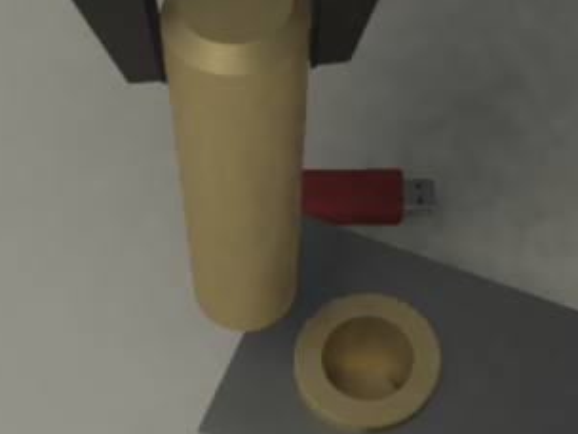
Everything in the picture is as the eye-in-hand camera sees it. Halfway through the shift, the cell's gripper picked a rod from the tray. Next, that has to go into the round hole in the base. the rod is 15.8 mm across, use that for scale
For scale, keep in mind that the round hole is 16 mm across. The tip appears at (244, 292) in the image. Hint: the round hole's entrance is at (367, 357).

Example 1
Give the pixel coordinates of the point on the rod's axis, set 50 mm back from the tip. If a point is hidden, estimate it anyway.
(237, 60)
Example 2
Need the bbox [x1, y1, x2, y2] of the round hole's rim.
[321, 316, 414, 400]
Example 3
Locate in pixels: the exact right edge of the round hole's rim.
(414, 359)
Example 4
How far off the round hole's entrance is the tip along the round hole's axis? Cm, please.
2.05 cm
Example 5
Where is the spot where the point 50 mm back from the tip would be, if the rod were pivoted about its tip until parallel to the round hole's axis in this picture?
(222, 79)
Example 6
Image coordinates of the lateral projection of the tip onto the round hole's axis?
(376, 304)
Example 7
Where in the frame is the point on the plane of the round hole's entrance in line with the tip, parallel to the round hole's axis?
(250, 346)
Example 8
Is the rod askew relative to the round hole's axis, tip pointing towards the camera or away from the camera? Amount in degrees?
Towards, 3.1 deg
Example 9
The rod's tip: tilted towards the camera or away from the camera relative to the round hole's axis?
Towards
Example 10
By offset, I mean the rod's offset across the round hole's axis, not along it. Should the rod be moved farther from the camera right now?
No
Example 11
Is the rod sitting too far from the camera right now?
Yes
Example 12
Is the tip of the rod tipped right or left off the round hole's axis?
Left
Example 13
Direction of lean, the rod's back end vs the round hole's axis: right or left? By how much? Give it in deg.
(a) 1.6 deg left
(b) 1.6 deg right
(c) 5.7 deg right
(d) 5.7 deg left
b
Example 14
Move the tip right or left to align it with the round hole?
Right
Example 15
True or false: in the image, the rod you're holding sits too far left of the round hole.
True
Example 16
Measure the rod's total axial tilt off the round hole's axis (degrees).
3.5 deg
